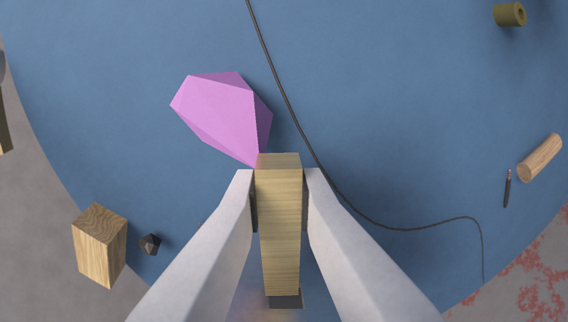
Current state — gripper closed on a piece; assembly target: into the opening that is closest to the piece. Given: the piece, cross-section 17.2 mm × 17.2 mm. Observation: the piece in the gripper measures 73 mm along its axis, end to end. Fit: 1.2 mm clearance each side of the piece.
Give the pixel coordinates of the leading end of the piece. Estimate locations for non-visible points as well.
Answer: (281, 283)
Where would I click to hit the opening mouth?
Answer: (286, 295)
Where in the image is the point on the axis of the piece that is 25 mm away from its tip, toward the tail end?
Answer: (280, 252)
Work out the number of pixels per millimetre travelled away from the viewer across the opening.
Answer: 1.3
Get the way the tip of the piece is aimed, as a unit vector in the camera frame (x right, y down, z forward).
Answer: [0.01, 0.94, 0.35]
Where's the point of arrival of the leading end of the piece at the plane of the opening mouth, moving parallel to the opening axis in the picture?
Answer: (280, 291)
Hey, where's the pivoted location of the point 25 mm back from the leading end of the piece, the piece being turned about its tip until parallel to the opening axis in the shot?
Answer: (286, 252)
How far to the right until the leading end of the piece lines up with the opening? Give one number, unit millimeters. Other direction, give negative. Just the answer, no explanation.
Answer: 3.9
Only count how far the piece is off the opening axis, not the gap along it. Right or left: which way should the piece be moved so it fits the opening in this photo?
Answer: right
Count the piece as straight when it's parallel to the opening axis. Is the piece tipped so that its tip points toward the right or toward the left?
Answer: Its tip points toward the right.
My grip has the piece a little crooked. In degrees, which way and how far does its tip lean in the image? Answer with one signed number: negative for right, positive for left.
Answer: -7°
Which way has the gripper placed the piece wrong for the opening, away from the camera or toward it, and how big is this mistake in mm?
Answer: Away from the camera, 2.1 mm.
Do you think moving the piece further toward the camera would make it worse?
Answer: No
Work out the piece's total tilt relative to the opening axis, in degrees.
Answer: 7
